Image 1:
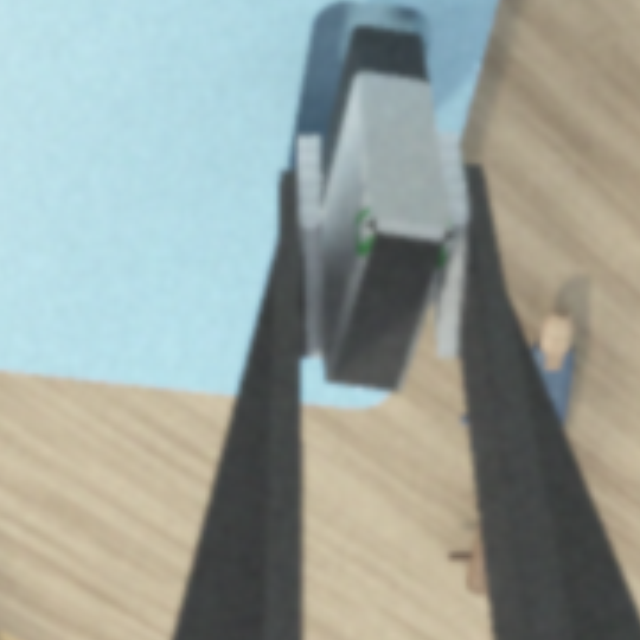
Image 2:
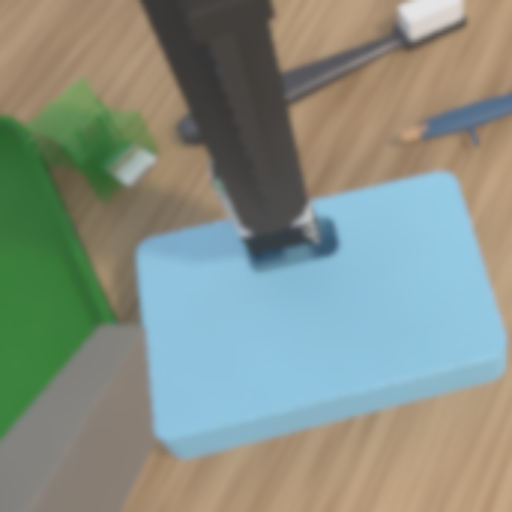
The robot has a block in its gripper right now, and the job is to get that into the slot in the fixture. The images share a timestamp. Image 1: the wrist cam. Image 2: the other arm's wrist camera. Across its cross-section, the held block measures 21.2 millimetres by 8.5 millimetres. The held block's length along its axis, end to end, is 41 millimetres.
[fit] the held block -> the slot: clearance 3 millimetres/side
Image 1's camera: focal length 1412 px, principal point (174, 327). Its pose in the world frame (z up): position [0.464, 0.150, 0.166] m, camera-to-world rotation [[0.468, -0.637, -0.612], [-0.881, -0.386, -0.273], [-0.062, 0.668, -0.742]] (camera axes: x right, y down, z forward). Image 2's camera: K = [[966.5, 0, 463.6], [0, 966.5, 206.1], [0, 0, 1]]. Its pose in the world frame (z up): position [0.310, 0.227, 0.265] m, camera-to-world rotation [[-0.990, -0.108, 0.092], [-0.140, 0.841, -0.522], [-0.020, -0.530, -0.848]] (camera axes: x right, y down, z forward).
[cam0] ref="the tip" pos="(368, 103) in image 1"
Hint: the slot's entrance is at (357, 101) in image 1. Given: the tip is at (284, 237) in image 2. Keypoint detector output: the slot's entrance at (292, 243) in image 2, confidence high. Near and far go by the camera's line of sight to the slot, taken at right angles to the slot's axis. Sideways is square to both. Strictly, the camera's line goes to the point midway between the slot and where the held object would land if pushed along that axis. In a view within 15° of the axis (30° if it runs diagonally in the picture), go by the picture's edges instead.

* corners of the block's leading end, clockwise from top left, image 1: (358, 27), (415, 36), (377, 175), (324, 167)
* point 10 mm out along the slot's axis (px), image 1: (360, 148)
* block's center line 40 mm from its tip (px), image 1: (385, 310)
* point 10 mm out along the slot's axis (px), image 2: (286, 226)
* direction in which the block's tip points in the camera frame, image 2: [0.06, 0.51, 0.86]
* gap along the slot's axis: 3.0 mm
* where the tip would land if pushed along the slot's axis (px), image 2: (286, 242)
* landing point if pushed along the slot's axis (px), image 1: (367, 90)
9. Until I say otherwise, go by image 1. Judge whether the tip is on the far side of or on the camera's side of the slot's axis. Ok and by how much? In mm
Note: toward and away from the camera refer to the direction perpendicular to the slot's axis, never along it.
camera's side, 1.5 mm
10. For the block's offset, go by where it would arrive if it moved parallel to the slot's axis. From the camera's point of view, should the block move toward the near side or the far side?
Toward the far side.
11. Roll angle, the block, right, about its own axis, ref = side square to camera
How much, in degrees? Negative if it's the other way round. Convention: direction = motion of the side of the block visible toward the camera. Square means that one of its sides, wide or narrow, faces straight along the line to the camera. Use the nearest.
17
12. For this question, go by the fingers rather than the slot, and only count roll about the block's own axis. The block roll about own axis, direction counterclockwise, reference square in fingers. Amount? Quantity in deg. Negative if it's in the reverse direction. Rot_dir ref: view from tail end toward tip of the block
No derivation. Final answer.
-12
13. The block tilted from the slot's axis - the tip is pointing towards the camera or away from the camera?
away
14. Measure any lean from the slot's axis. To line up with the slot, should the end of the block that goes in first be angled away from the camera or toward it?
toward
